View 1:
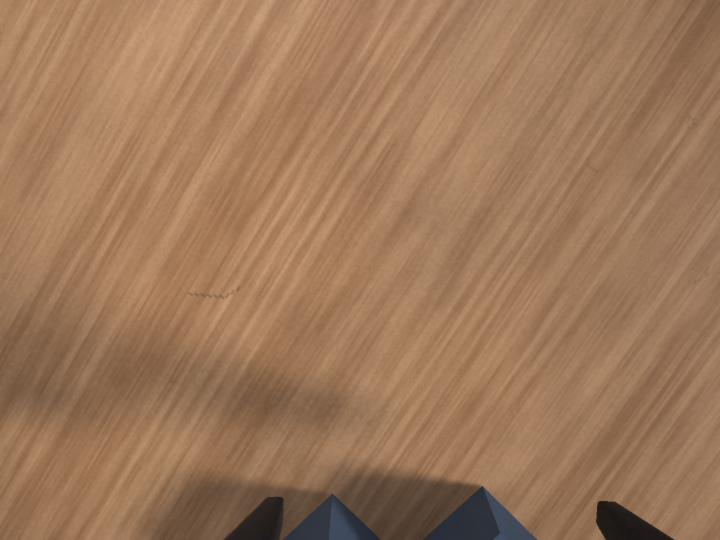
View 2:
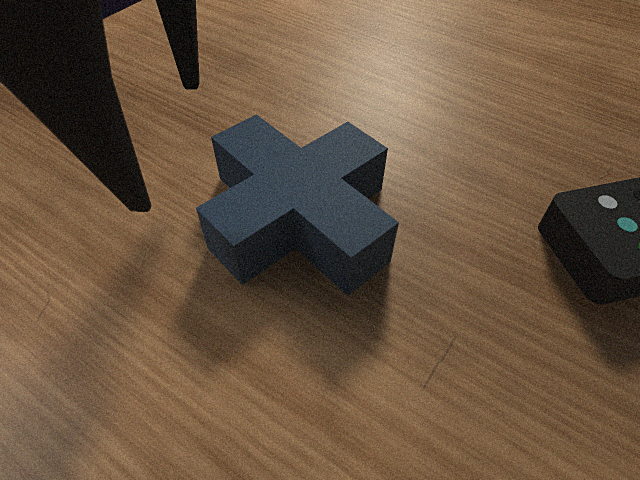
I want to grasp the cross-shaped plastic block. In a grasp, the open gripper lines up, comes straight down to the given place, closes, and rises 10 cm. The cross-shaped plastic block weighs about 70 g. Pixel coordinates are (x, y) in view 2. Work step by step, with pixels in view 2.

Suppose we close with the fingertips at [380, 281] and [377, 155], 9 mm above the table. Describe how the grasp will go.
Way in: clear.
The fingers overlap it by 15 mm from their tips.
They meet a corner or a slope.
That's too steep for friction to hold.
Answer: It slips out as the fingers close.
